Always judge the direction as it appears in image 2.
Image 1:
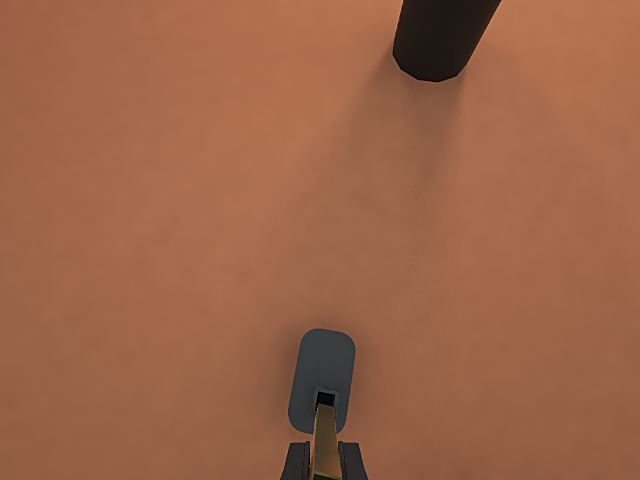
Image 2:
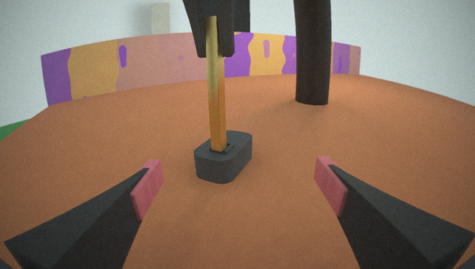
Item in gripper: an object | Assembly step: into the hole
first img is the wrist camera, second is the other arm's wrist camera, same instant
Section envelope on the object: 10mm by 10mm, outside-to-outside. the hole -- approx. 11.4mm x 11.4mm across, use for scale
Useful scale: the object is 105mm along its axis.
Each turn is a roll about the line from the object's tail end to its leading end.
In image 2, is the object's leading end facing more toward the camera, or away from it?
away
